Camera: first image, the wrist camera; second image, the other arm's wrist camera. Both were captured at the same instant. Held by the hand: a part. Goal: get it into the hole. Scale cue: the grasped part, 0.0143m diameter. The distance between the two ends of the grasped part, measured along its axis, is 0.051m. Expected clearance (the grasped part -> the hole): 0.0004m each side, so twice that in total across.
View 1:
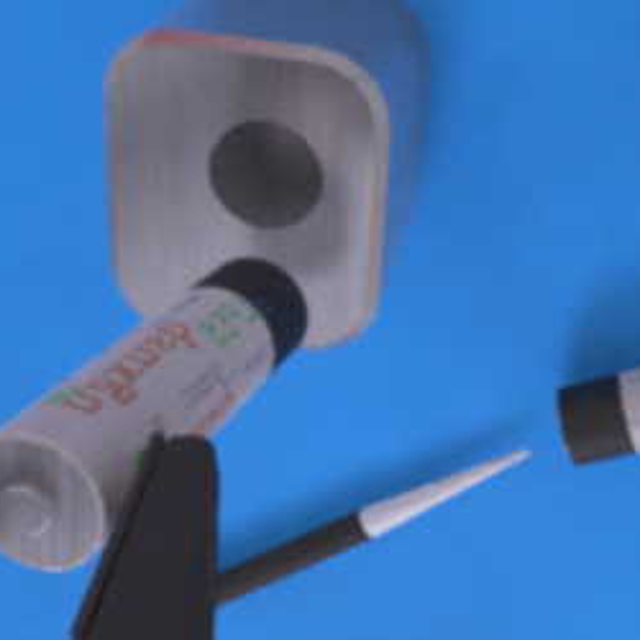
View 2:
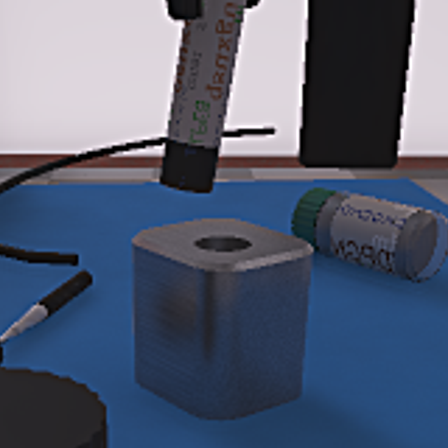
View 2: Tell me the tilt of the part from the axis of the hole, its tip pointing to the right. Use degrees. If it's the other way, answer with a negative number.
-9
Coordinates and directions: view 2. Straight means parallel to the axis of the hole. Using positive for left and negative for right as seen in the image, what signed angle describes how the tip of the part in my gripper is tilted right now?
9°
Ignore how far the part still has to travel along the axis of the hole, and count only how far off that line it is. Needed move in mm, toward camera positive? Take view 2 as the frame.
9.1 mm
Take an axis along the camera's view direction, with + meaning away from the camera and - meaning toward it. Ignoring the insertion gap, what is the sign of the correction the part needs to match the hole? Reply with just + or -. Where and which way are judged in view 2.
-
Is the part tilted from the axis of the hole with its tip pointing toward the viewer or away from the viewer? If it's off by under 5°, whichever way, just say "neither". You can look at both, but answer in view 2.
neither
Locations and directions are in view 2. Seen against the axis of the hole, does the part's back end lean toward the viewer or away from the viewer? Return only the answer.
away
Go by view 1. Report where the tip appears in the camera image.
(256, 309)
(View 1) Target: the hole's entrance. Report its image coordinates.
(265, 175)
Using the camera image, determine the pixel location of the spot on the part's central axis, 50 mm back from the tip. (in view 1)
(31, 505)
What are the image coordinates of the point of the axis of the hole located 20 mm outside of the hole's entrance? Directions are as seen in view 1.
(223, 232)
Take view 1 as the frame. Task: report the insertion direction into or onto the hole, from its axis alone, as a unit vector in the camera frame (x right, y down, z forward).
[0.06, -0.44, 0.90]
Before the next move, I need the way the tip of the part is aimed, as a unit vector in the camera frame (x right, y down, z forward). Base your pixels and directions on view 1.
[0.21, -0.36, 0.91]
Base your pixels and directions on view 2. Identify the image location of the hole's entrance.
(222, 243)
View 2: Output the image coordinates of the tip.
(185, 187)
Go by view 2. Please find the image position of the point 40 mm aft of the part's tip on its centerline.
(213, 18)
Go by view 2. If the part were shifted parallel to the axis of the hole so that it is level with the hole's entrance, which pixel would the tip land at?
(185, 234)
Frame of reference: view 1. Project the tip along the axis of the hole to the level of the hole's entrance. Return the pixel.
(279, 270)
